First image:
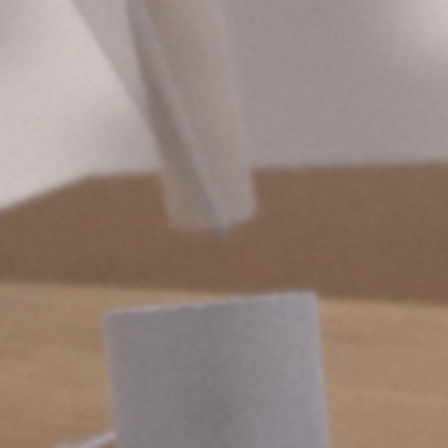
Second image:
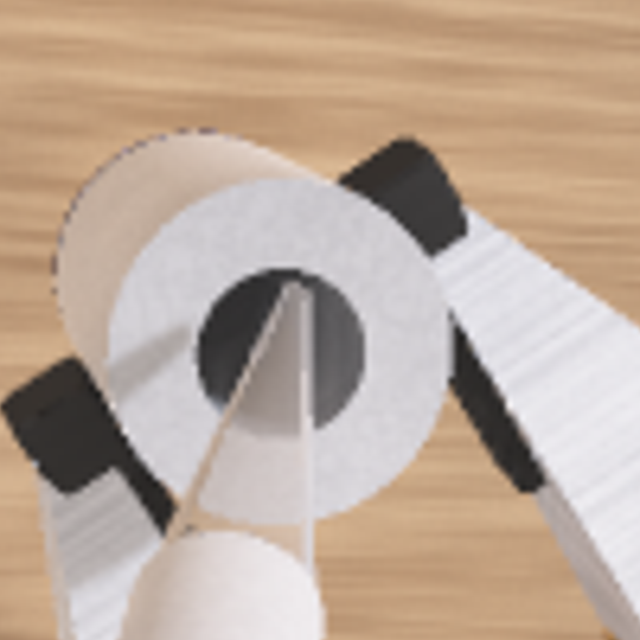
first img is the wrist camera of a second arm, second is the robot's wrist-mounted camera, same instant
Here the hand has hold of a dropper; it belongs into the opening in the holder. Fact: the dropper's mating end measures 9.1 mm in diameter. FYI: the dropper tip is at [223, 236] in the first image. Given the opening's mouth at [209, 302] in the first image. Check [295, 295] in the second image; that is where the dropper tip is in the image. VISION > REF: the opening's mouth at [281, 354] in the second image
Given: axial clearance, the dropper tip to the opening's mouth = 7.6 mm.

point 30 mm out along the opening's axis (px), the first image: [183, 36]
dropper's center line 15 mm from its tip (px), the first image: [166, 119]
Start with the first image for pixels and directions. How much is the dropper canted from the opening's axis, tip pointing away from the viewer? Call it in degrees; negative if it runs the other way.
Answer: 5
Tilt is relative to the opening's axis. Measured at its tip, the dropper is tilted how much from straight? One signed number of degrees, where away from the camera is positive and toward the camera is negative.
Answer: +5°
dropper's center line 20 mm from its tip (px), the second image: [266, 429]
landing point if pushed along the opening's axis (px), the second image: [276, 280]
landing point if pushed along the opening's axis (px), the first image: [229, 299]
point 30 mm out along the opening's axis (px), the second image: [371, 438]
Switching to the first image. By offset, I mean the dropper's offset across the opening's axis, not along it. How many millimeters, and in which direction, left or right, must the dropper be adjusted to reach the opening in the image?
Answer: 2.4 mm, left
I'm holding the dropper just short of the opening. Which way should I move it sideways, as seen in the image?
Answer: Left.
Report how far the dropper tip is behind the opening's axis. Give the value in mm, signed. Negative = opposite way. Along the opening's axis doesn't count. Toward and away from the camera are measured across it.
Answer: 4.6
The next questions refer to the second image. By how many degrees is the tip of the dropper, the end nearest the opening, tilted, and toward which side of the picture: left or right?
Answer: 15° to the right
